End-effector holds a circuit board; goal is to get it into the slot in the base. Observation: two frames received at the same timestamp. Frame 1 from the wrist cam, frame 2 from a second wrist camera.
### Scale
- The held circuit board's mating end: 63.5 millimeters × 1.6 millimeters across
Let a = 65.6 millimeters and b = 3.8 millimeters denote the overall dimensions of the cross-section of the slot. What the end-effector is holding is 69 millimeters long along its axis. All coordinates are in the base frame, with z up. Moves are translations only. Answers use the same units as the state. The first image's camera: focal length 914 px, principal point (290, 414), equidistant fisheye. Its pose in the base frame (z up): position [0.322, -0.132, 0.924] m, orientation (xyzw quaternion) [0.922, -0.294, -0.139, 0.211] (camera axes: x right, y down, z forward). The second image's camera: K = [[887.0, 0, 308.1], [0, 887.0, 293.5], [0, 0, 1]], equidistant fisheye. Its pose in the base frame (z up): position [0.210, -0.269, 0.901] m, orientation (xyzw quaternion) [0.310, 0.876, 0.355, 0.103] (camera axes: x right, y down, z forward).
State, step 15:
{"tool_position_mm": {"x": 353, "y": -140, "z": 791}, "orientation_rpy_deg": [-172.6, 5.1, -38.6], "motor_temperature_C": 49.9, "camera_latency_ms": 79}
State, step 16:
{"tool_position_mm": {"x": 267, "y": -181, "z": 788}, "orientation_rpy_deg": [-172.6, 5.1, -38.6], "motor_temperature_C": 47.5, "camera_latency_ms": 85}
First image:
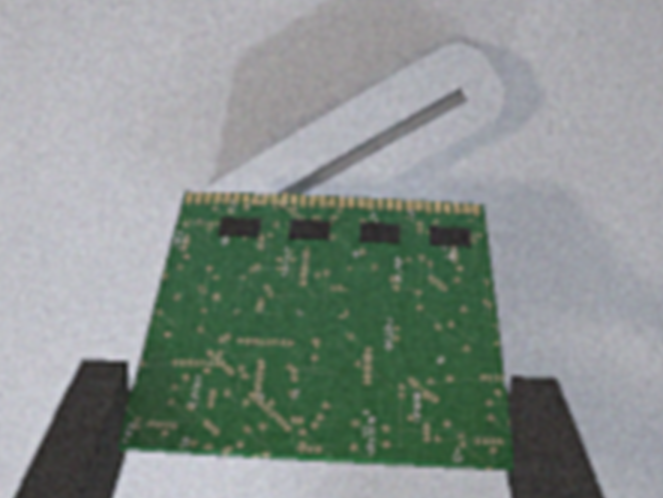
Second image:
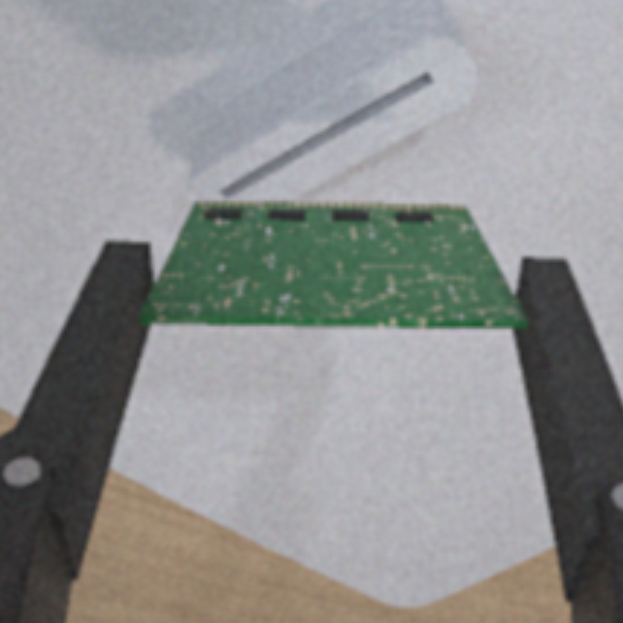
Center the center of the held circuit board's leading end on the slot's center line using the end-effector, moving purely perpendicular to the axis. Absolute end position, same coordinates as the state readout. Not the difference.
{"x": 268, "y": -180, "z": 788}
